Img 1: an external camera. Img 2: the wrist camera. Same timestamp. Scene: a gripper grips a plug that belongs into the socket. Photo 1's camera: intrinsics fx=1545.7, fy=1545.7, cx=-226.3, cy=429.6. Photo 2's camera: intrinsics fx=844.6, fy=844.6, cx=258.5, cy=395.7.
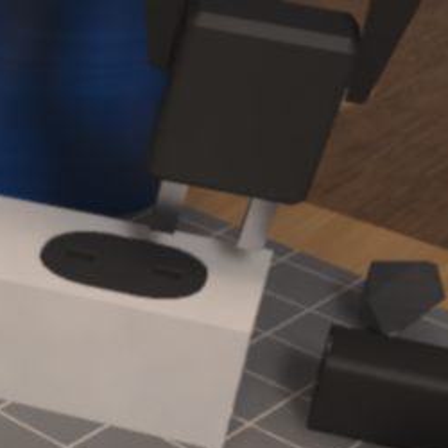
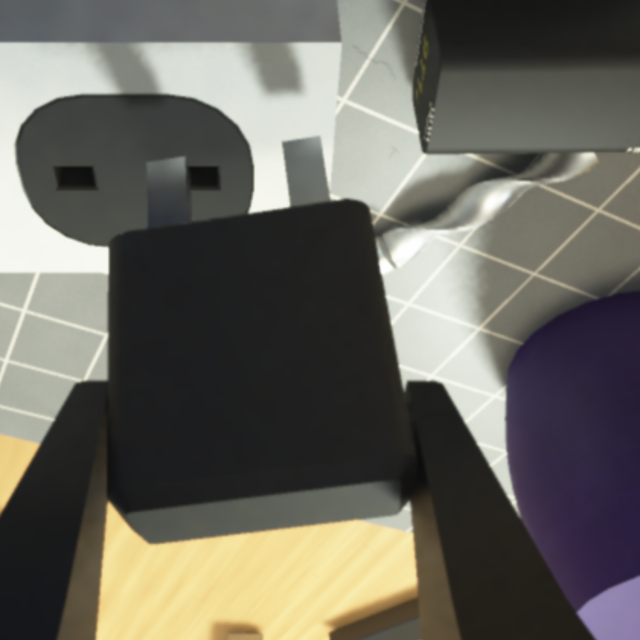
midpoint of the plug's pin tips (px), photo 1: (205, 237)
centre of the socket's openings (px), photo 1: (123, 263)
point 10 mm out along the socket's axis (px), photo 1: (130, 227)
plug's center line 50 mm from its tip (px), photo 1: (261, 60)
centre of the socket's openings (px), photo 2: (136, 177)
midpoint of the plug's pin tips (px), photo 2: (234, 155)
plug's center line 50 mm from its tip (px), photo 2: (259, 430)
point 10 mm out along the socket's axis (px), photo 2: (131, 215)
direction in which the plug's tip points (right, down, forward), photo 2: [-0.08, -0.87, 0.48]
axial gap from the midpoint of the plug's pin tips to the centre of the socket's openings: 6.8 mm
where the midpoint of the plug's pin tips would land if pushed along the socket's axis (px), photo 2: (235, 130)
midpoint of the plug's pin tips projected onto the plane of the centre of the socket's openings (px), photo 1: (199, 262)
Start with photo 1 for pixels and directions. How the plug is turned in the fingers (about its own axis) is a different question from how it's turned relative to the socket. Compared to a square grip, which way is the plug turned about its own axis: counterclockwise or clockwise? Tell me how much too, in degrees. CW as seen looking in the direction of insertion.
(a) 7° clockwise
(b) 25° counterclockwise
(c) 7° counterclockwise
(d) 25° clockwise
c
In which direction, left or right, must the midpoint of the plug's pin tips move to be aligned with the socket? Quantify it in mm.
left, 18.4 mm
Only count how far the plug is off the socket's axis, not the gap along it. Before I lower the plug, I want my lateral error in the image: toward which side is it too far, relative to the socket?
The right.
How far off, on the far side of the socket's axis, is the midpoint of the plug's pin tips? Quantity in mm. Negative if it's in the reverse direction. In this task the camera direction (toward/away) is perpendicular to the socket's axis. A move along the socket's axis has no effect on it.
8.4
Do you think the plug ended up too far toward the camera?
No
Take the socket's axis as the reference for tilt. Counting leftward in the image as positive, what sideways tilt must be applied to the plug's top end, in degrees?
4°
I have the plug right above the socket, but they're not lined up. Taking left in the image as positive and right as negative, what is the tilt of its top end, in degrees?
-4°
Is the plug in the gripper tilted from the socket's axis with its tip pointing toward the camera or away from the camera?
away
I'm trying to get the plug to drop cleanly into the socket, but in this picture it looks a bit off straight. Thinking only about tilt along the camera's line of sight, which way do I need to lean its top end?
Away from the camera
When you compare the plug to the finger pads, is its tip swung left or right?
left
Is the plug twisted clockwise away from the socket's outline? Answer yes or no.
No
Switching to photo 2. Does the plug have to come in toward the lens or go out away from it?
out
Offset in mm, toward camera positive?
12.2 mm
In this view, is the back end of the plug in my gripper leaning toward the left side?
No
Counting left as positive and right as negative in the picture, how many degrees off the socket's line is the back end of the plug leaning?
-6°
